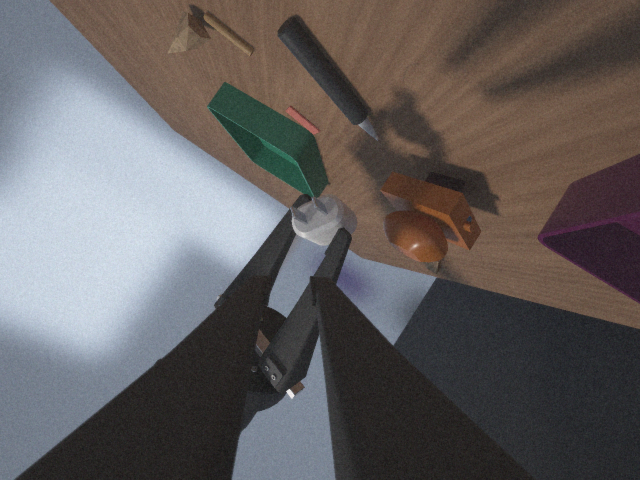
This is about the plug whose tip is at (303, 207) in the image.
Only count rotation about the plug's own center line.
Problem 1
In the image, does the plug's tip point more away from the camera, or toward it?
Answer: toward
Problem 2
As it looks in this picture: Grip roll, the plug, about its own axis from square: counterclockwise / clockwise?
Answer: clockwise
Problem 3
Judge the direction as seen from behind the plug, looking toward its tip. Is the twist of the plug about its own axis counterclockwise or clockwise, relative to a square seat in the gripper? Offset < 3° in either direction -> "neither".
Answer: counterclockwise
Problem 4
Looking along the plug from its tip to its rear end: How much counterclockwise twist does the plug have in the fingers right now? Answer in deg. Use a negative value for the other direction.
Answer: -26
